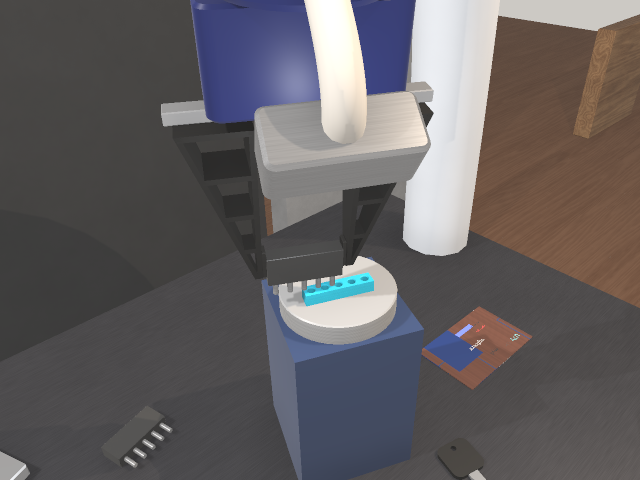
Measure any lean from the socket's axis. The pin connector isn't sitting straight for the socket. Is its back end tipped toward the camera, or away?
Toward

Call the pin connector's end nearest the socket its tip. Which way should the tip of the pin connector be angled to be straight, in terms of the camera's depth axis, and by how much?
Toward the camera, 5.9°

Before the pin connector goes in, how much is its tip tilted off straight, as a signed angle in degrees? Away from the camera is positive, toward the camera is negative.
+5.9°

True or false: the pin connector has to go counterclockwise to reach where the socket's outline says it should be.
True.

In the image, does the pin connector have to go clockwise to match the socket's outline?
No.

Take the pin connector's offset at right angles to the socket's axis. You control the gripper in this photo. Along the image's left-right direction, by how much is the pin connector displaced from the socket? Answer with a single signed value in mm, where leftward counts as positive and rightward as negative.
+19.1 mm

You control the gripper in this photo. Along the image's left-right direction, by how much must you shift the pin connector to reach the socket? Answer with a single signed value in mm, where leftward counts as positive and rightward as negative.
-19.1 mm

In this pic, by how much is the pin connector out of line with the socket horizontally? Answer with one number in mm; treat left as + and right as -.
+19.1 mm

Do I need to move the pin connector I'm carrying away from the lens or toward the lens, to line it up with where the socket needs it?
I need to move it away from the lens.

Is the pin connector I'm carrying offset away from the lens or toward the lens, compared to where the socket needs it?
It's offset toward the lens.
